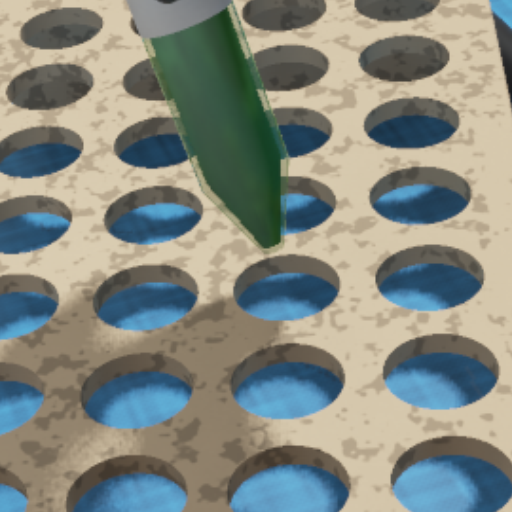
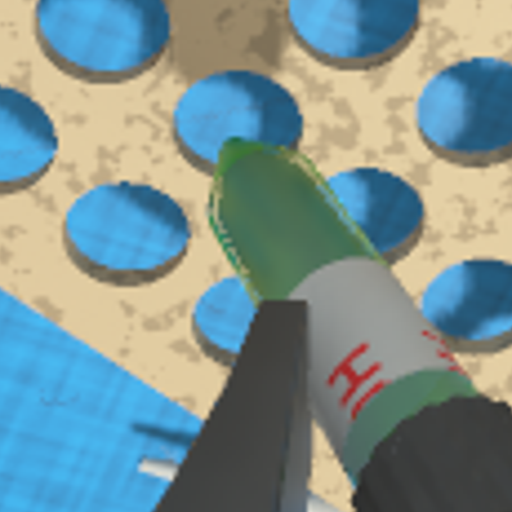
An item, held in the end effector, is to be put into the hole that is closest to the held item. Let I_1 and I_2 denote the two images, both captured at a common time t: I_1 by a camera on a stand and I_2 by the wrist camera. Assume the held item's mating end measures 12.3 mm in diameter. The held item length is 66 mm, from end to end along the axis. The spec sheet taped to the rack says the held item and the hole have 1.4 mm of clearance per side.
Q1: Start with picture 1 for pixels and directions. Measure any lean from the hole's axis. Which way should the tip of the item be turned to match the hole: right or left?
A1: Left

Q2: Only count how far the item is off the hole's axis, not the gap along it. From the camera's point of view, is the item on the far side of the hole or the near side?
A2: The near side

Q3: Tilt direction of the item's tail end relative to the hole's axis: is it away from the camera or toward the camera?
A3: Away

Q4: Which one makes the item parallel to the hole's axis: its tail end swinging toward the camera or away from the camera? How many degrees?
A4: Toward, 15 deg

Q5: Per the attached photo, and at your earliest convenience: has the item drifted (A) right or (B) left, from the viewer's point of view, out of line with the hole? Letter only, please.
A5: B

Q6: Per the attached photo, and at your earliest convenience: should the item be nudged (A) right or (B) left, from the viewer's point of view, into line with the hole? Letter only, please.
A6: A
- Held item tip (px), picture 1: (273, 248)
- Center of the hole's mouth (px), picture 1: (286, 286)
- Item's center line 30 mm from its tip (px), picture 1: (193, 35)
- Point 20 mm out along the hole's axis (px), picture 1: (275, 163)
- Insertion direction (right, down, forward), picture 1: [0.09, 0.69, 0.72]
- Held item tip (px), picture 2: (232, 149)
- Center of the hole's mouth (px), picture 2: (237, 127)
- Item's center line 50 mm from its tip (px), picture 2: (421, 445)
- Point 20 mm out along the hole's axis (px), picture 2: (227, 230)
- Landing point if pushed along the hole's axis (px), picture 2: (236, 113)
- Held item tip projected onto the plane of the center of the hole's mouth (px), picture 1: (277, 293)
